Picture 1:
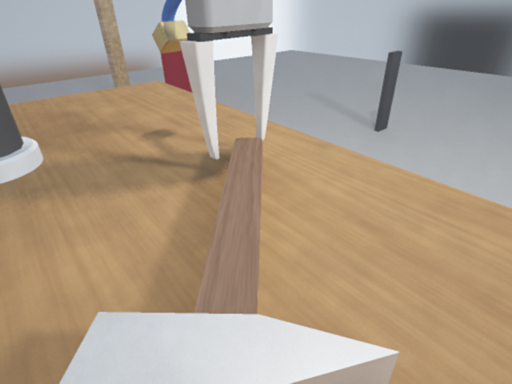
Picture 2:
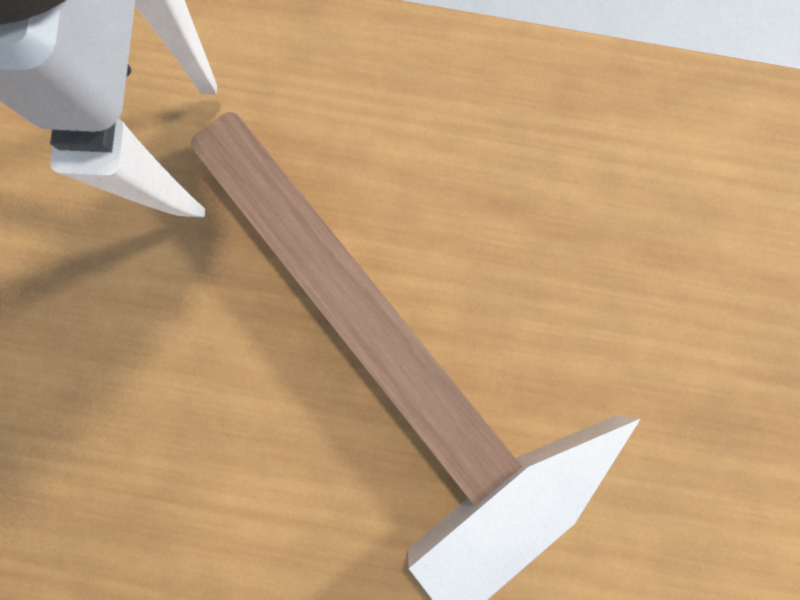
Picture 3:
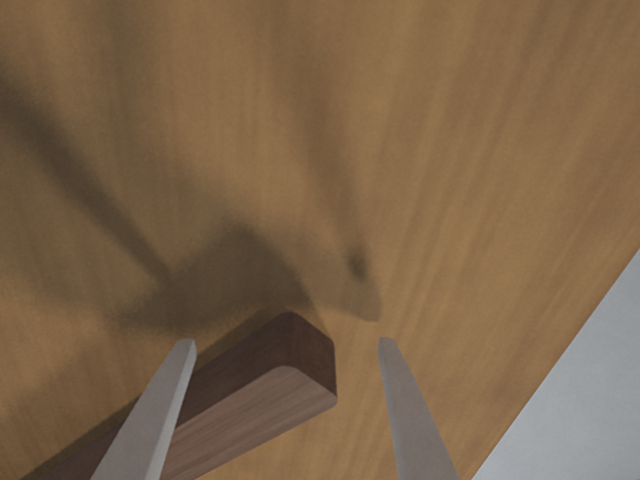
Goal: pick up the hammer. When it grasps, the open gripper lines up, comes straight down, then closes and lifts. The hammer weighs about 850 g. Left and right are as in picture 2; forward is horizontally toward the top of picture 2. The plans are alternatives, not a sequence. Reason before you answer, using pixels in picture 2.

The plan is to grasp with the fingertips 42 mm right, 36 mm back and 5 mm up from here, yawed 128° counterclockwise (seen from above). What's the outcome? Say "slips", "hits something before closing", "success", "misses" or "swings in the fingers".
Open fingertips: (228, 249) and (332, 181)
Their height above the table: 18 mm
Way in: clear.
The fingers overlap it by 6 mm from their tips.
Width at the pads: 28 mm
Once gripped, the pads press on it about 5° from head-on.
Weight: about 850 g
Center of mass: (492, 491), 170 mm horizontally from the middle of where it's gripped
That's more twist than the pads can resist.
Answer: swings in the fingers

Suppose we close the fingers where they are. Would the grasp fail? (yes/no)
Open fingertips: (197, 208) and (208, 94)
Their height above the table: 13 mm
Way in: clear.
The fingers overlap it by 11 mm from their tips.
They meet a corner or a slope.
That's too steep for friction to hold.
Answer: yes
